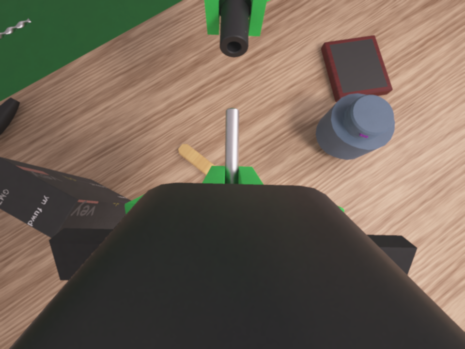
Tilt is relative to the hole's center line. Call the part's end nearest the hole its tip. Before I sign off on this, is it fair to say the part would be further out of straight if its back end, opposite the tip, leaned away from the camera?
Yes
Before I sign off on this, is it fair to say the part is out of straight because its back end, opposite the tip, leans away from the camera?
Yes
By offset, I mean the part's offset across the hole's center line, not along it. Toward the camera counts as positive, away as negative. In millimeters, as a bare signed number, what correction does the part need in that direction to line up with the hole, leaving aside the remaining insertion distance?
1.8
